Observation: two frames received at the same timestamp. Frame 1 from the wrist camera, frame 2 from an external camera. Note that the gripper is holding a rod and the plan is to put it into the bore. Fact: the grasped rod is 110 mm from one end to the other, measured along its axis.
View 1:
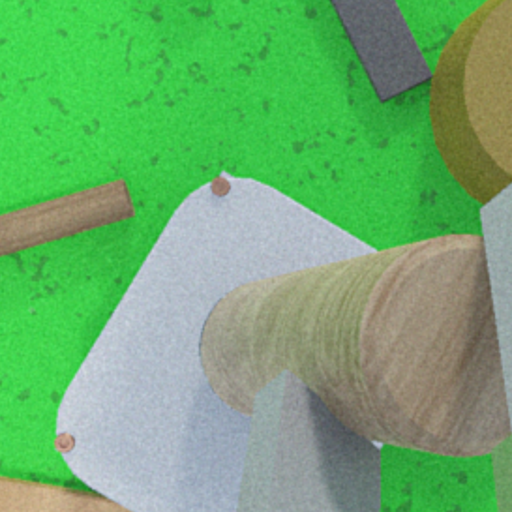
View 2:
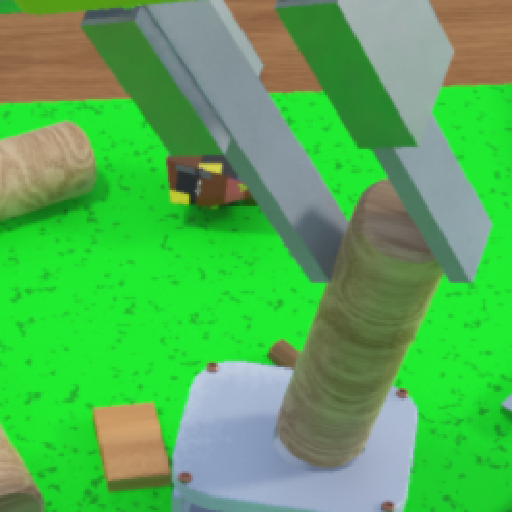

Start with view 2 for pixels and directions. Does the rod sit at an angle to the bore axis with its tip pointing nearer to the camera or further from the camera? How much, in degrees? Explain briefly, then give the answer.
If it were straight, the rod would be seen about 47° from end-on
It's seen about 35° from end-on
Its back end leans 47 - 35 = 12° nearer to the camera, so its tip points further from the camera
Answer: further, 12°
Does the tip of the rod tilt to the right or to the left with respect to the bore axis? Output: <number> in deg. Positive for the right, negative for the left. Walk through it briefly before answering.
Tip at [320, 431]
50 mm back along its center line: [357, 341]
If it were straight, that would be at [334, 310]
The difference has a component of 26.7 px to the right
At about 3.38 px/mm, that's 26.7 / 3.38 = 7.9 mm
Its back end leans asin(7.9 / 50) = 9° that way, so its tip points to the left
Answer: -9
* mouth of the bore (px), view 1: [268, 348]
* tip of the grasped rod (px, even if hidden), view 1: [268, 349]
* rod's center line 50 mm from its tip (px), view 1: [337, 347]
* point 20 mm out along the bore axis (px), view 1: [265, 352]
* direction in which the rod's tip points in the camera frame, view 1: [-0.33, 0.05, 0.94]
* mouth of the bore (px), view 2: [319, 439]
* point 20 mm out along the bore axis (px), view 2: [324, 393]
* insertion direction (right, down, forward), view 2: [-0.04, 0.72, 0.70]
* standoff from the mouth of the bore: 3.5 mm
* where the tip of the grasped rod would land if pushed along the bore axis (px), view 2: [319, 439]
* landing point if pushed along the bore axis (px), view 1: [268, 348]
